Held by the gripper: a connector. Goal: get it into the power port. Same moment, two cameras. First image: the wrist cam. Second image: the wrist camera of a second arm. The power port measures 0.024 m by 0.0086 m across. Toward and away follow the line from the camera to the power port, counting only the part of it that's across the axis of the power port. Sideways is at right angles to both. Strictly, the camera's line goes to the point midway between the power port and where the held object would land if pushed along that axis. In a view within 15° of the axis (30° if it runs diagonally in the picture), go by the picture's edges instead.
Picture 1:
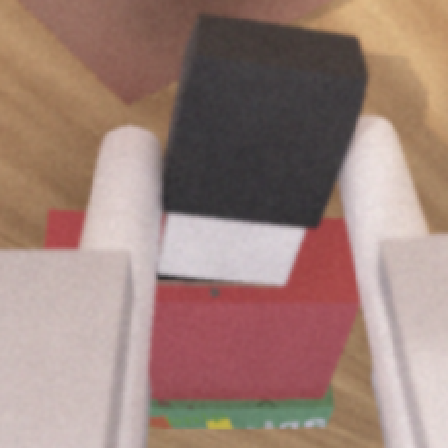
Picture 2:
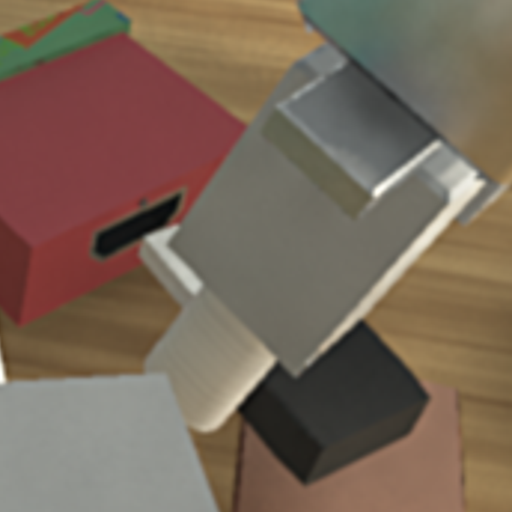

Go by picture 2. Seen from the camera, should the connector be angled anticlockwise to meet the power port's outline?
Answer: Yes
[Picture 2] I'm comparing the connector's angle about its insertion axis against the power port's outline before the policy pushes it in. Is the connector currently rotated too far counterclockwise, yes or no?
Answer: No.
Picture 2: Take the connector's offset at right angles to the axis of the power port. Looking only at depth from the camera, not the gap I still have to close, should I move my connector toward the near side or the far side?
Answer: Toward the far side.
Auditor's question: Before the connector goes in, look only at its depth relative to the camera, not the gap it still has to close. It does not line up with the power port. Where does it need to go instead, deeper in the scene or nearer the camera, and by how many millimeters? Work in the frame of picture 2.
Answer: Deeper in the scene, 6.3 mm
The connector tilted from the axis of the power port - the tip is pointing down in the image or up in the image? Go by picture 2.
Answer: Up
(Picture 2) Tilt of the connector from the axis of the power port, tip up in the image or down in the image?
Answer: Up
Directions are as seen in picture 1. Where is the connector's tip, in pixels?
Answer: (221, 263)
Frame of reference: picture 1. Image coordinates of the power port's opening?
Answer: (213, 264)
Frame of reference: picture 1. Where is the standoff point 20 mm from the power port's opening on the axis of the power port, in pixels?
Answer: (222, 203)
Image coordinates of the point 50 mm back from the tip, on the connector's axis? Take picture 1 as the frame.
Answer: (280, 52)
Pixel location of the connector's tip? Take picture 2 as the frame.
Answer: (186, 233)
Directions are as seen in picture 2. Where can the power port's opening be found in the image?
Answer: (137, 227)
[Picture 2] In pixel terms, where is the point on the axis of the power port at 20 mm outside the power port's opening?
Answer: (207, 288)
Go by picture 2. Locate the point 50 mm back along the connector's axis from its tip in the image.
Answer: (363, 435)
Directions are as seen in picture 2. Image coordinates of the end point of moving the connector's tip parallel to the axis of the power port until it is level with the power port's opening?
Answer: (143, 197)
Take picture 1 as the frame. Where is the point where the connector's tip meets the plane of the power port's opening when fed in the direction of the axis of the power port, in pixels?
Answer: (215, 298)
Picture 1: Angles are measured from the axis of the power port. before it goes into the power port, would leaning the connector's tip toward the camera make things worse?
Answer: yes
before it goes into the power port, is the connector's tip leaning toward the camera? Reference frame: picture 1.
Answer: yes
